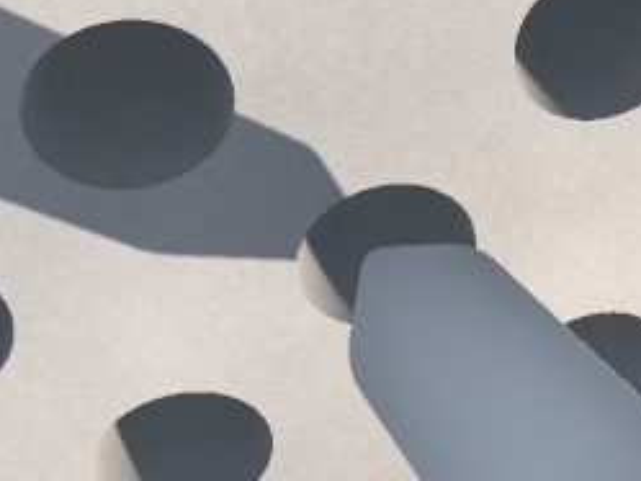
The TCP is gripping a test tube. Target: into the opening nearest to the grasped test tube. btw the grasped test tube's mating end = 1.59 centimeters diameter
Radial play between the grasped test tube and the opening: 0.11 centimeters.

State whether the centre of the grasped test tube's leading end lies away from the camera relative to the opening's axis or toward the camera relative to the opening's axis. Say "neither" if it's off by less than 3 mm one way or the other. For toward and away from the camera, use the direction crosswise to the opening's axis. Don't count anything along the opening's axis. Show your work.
Tip at x=380, y=266, opening at x=387, y=256
Gap along the axis ≈ 2.3 mm
Pushed straight in, it lands at x=377, y=250
Its miss has a component of 8.1 px toward the camera
Scale that way ≈ 7.61 px/mm
Offset = 8.1 / 7.61 = 1.1 mm
So: neither
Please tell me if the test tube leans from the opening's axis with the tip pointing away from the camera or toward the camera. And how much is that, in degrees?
away, 15 degrees
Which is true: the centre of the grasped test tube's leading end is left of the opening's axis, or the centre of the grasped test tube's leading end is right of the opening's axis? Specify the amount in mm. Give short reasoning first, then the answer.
Tip at x=380, y=266, opening at x=387, y=256
Gap along the axis ≈ 2.3 mm
Pushed straight in, it lands at x=377, y=250
Its miss has a component of 9.1 px left
Scale that way ≈ 10.16 px/mm
Offset = 9.1 / 10.16 = 0.9 mm
So: left, 0.9 mm
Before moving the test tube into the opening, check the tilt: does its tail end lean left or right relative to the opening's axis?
right
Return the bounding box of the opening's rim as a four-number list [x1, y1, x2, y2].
[296, 183, 475, 325]
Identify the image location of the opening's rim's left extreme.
x=297, y=279
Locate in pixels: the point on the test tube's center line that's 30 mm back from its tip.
x=511, y=419
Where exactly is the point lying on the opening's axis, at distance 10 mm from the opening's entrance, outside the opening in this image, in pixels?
x=402, y=329
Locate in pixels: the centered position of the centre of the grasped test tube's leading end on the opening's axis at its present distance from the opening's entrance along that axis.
x=390, y=272
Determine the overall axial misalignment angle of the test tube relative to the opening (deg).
21 degrees
